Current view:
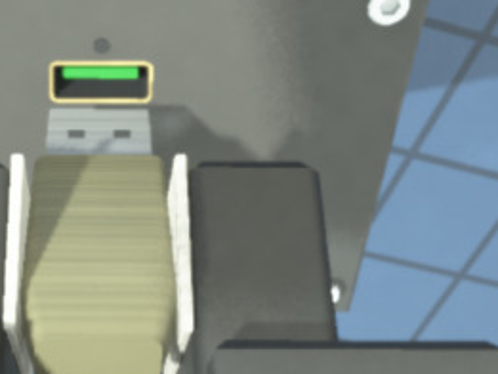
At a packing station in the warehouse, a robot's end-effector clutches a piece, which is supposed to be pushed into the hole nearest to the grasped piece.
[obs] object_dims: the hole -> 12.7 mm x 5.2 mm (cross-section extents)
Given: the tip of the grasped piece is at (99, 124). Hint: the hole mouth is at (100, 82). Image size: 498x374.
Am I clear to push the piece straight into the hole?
Yes. It's lined up and straight, so push it straight in.

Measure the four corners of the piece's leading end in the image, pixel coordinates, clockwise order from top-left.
(49, 107), (149, 108), (147, 139), (50, 139)

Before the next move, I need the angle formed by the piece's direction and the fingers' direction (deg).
27.5 degrees

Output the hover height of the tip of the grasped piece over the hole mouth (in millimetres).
10 mm

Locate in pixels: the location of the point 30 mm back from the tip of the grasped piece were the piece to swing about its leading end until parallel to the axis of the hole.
(98, 295)

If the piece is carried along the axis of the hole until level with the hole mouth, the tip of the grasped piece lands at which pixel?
(99, 83)
